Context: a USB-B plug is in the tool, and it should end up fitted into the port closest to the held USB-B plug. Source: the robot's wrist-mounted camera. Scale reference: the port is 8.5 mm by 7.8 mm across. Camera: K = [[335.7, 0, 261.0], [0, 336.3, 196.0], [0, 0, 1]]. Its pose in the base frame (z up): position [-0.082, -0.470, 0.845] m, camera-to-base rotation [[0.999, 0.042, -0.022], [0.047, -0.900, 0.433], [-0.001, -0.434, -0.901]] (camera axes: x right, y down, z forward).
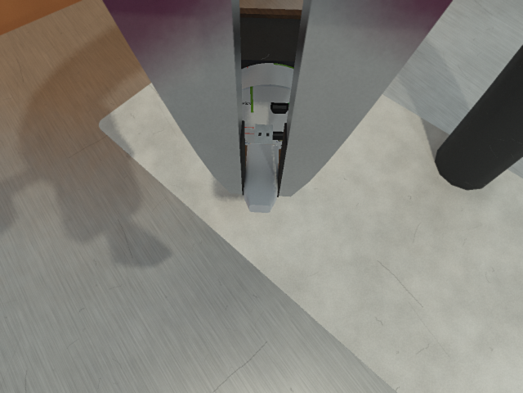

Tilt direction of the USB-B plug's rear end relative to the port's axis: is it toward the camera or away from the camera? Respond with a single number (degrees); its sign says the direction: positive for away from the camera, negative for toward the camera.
0

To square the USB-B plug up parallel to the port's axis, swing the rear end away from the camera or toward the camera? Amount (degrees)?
0°

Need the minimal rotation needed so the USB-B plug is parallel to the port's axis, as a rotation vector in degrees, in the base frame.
[0, 0, 0]

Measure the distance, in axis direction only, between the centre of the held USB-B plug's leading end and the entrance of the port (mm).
10.9 mm

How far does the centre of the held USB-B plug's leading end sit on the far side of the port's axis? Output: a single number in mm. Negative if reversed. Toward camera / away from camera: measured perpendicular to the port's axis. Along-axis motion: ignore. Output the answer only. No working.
2.0

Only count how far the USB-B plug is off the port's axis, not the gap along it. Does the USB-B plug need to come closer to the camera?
Yes.

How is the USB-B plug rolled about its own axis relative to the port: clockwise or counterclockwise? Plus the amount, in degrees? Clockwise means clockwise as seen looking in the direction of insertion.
Clockwise, 2°

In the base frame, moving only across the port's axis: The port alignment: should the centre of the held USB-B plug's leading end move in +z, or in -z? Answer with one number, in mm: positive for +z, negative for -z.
2.0

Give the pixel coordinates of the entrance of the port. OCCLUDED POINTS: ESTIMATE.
(279, 108)

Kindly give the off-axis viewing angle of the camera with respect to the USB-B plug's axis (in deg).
53°

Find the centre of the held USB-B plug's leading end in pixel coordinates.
(264, 129)

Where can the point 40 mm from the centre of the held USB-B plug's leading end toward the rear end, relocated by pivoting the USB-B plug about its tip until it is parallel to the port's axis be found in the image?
(259, 208)

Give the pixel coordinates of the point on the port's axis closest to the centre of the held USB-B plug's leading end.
(278, 127)

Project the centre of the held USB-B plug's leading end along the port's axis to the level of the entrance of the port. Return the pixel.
(265, 110)
